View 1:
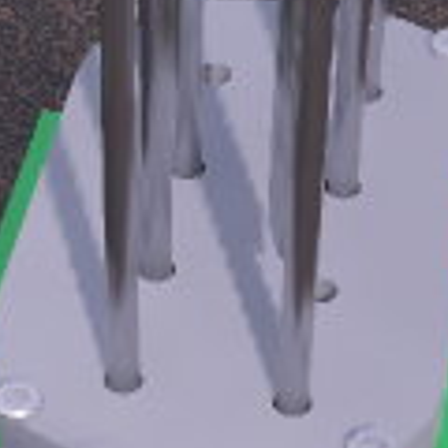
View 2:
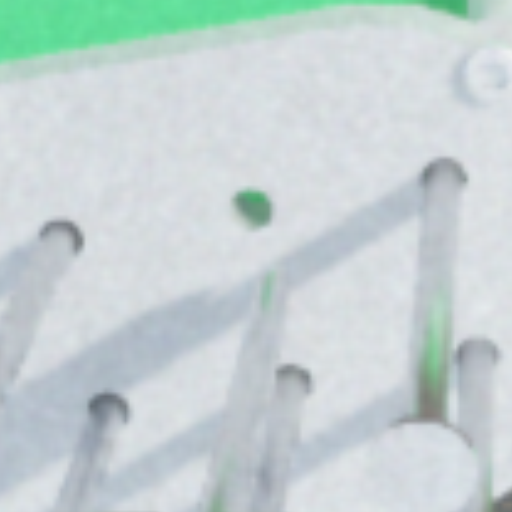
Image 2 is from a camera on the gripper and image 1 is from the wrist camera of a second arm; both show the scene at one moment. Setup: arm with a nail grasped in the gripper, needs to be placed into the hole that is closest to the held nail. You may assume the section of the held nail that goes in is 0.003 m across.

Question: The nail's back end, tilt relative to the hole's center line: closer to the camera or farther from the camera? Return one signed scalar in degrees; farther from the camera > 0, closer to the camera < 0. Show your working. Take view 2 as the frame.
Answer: If it were straight, the nail would be seen about 23° from end-on
It's seen about 23° from end-on
Its back end leans 23 - 23 = 0°
Answer: 0

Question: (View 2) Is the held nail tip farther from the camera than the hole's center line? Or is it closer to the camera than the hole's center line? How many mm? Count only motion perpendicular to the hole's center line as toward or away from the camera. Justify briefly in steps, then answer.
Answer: View 2: tip at (280, 268), hole at (250, 209)
View 1: tip at (281, 258), hole at (318, 290)
Let g be the gap along the axis, d the offset away from view 2's camera, and s the offset to the right in view 2
s ≈ 3.5 mm
In view 2 it looks 3.8 mm out along the axis: 0.37 g + 0.93 d - 0.02 s = 3.8
In view 1 it looks 2.8 mm out along the axis: 0.76 g + 0.35 d - 0.55 s = 2.8
Solving: g = 5.3 mm, d = 2.1 mm
Answer: Farther, 2.1 mm

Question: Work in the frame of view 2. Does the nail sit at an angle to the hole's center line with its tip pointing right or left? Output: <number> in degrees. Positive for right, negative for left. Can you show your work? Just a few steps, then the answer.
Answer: Tip at (280, 268)
30 mm back along its center line: (238, 438)
If it were straight, that would be at (238, 438)
The difference has a component of 0.0 px left
At about 14.79 px/mm, that's 0.0 / 14.79 = 0.0 mm
Its back end leans asin(0.0 / 30) = 0° that way
Answer: 0

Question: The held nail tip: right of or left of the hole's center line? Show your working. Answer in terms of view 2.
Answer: Tip at (280, 268), hole at (250, 209)
Gap along the axis ≈ 5.2 mm
Pushed straight in, it lands at (286, 244)
Its miss has a component of 43.3 px right
Scale that way ≈ 12.23 px/mm
Offset = 43.3 / 12.23 = 3.5 mm
Answer: Right

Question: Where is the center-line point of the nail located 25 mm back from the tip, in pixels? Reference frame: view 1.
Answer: (293, 33)

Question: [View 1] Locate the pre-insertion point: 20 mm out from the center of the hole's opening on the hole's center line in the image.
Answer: (330, 120)

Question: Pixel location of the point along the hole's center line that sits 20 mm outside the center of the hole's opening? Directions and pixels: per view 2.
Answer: (221, 307)

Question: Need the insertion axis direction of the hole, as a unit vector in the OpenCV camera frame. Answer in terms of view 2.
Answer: [0.02, -0.45, 0.89]

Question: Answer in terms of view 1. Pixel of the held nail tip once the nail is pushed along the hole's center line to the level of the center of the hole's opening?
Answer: (279, 300)
